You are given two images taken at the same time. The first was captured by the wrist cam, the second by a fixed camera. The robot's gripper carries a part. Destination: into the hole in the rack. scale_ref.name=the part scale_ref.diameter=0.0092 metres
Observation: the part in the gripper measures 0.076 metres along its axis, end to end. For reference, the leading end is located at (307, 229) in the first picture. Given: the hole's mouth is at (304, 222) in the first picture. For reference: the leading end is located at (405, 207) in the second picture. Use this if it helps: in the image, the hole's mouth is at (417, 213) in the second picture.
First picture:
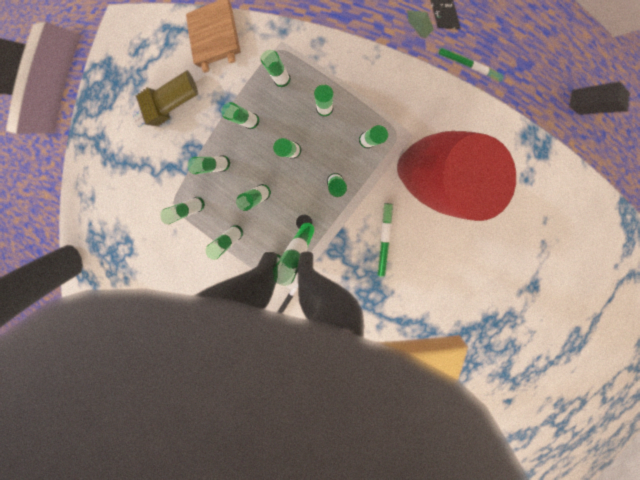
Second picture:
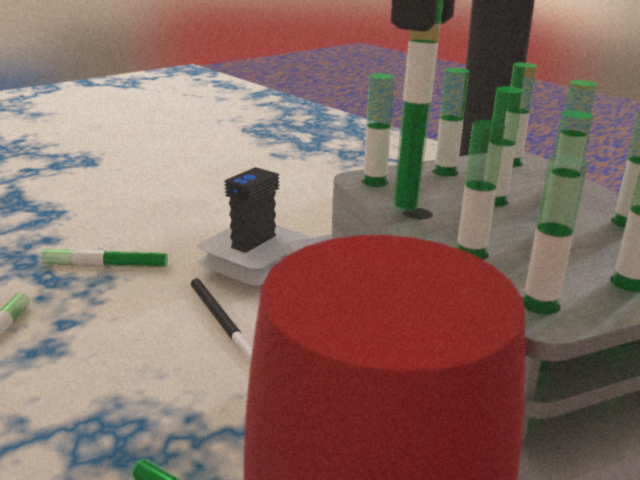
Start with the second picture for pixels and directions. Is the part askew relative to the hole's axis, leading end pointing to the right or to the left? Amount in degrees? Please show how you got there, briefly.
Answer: Leading end at (405, 207)
50 mm back along its center line: (421, 63)
If it were straight, that would be at (417, 65)
The difference has a component of 3.4 px to the right
At about 3.11 px/mm, that's 3.4 / 3.11 = 1.1 mm
Its back end leans asin(1.1 / 50) = 1° that way, so its leading end points to the left
So: 1° left
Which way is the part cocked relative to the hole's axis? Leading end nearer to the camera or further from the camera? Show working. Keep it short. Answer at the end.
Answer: If it were straight, the part would be seen about 67° from end-on
It's seen about 70° from end-on
Its back end leans 70 - 67 = 3° further from the camera, so its leading end points nearer to the camera
So: nearer
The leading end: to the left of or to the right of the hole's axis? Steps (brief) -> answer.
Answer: Leading end at (405, 207), hole at (417, 213)
Gap along the axis ≈ 2.3 mm
Pushed straight in, it lands at (404, 213)
Its miss has a component of 12.9 px to the left
Scale that way ≈ 2.82 px/mm
Offset = 12.9 / 2.82 = 4.6 mm
So: left
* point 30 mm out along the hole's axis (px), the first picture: (299, 234)
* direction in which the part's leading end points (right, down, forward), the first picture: [0.08, -0.27, 0.96]
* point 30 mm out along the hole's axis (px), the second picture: (425, 132)
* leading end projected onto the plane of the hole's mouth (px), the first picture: (307, 228)
